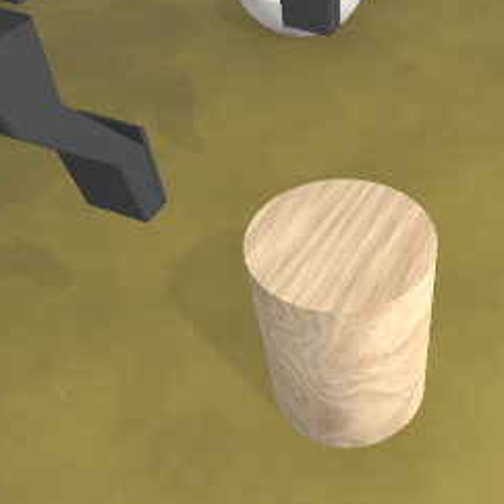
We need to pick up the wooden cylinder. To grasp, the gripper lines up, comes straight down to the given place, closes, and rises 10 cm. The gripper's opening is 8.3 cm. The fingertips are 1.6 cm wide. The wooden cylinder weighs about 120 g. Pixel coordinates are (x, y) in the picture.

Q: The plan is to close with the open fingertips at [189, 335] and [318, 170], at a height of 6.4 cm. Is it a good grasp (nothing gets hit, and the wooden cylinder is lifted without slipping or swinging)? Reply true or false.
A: false
